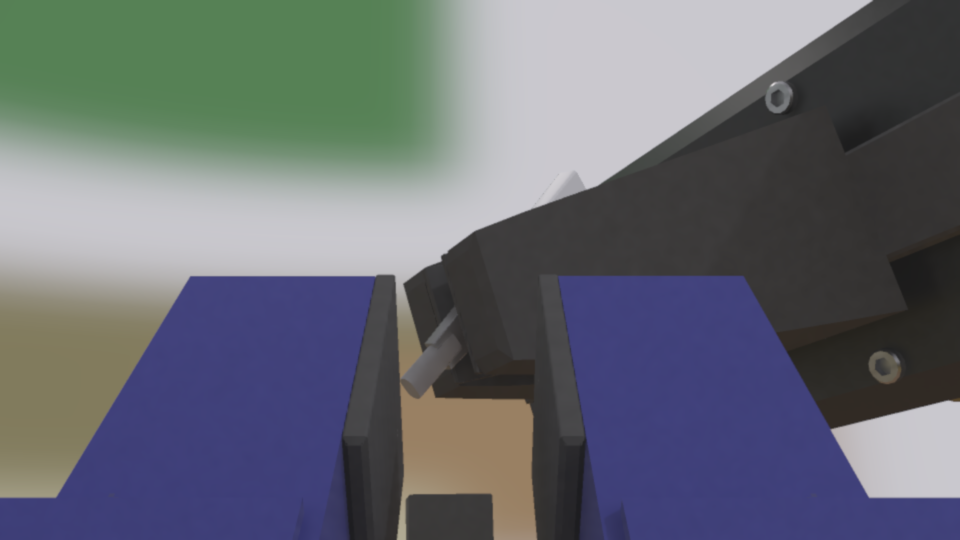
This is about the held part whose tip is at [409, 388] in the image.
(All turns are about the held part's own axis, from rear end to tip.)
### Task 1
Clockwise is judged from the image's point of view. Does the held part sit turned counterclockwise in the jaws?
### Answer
no

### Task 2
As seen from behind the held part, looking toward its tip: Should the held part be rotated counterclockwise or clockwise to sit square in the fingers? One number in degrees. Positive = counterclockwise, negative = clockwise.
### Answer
-19

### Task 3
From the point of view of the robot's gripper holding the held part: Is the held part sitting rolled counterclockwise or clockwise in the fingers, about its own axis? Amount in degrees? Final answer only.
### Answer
counterclockwise, 19 degrees

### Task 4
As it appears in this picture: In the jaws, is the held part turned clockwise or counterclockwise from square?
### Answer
clockwise
